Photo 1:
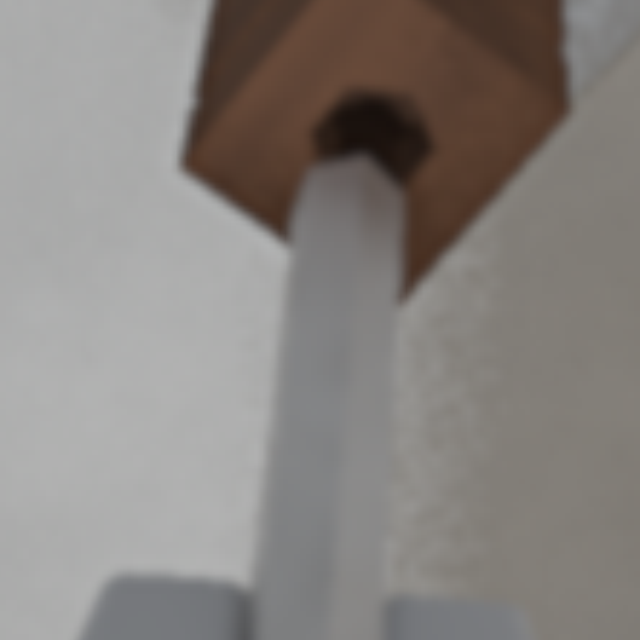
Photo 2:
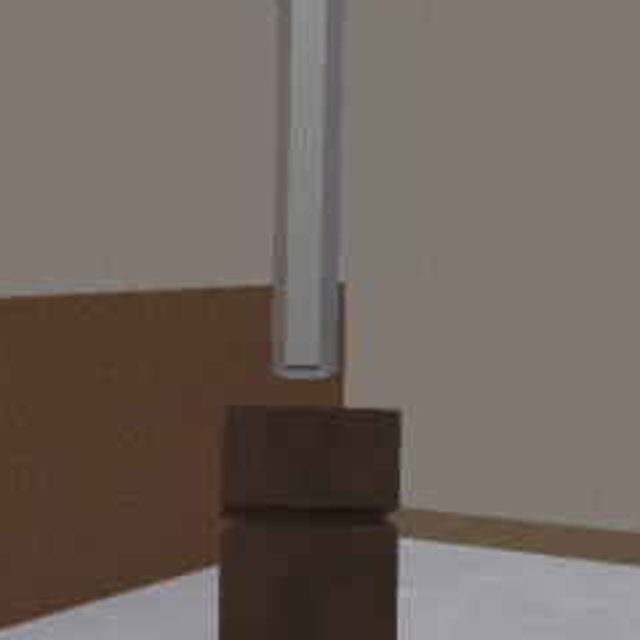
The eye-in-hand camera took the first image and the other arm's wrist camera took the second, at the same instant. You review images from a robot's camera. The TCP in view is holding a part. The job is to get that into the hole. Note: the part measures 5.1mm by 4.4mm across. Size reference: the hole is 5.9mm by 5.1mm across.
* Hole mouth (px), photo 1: (372, 141)
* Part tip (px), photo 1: (348, 203)
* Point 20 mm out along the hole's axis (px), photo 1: (358, 339)
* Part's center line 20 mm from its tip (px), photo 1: (330, 415)
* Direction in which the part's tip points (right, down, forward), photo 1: [0.09, -0.53, 0.84]
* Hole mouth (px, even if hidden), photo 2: (306, 420)
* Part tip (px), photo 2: (304, 374)
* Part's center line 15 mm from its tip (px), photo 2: (307, 180)
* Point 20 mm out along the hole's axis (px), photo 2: (311, 158)
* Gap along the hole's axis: 3.9 mm
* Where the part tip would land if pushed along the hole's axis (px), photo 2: (303, 423)
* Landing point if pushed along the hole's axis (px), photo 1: (351, 169)
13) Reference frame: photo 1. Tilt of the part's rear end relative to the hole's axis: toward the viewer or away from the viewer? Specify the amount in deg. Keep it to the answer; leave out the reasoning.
0°
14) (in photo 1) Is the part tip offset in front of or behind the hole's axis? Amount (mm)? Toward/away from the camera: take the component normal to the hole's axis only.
1.4 mm behind
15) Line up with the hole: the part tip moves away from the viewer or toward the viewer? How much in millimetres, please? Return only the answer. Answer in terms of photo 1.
1.4 mm toward
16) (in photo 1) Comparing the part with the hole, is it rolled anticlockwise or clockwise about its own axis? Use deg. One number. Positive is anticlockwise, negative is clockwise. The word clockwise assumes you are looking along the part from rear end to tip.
+21
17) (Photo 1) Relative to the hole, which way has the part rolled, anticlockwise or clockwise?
Anticlockwise
